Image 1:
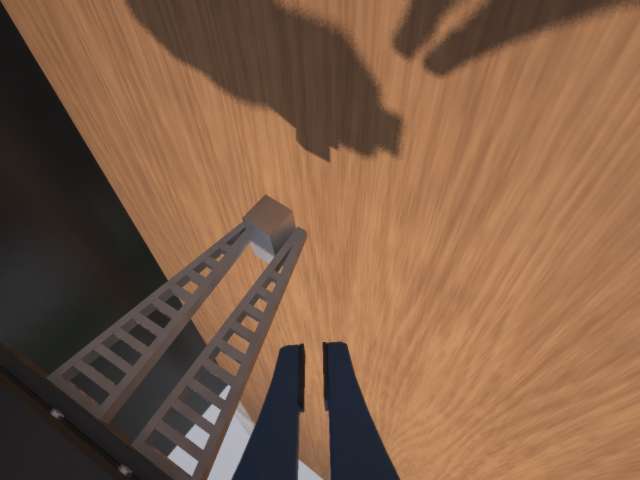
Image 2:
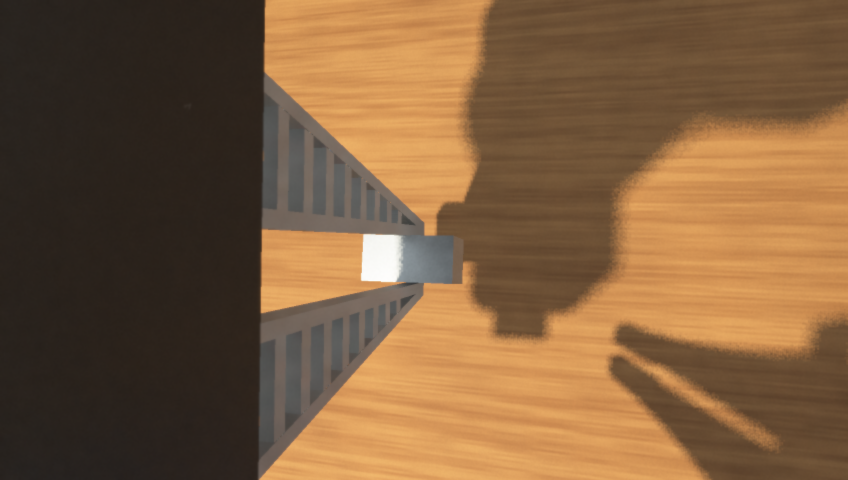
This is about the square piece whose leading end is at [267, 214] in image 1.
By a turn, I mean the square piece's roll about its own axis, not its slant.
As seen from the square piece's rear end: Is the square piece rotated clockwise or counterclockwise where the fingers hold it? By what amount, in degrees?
5 degrees counterclockwise
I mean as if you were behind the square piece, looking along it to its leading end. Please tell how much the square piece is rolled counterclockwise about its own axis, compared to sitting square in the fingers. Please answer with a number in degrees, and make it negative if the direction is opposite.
5
